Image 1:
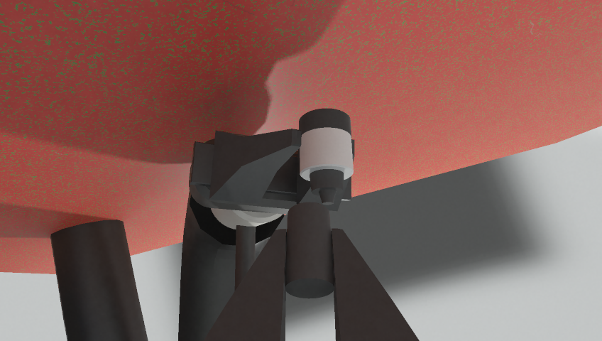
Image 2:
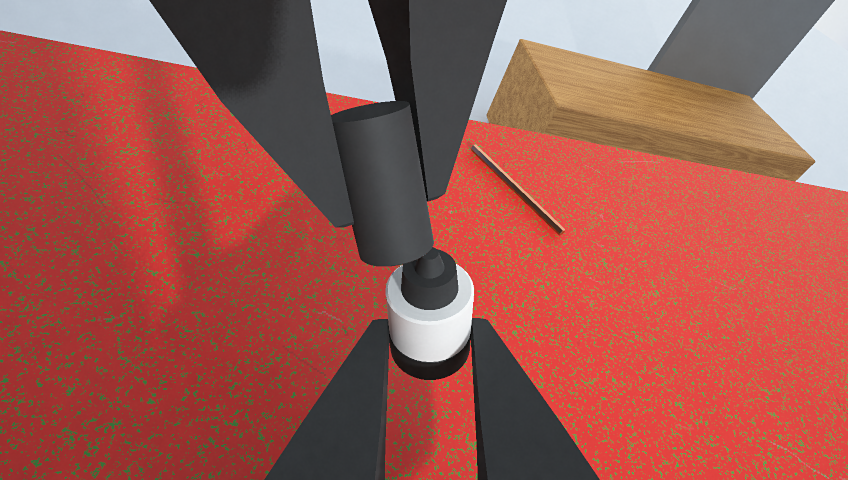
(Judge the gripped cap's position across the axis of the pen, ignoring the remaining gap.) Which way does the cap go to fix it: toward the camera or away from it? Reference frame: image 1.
Away from the camera, 1 mm.

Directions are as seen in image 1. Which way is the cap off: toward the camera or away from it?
Toward the camera, 1 mm.

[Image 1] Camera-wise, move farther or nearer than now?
Farther

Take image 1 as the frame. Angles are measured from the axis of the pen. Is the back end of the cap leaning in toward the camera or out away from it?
toward

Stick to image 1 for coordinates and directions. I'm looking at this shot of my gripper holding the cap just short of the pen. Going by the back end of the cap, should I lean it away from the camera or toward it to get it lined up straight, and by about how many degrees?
Away from the camera, 21°

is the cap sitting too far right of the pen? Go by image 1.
no

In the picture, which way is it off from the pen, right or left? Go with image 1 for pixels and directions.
left
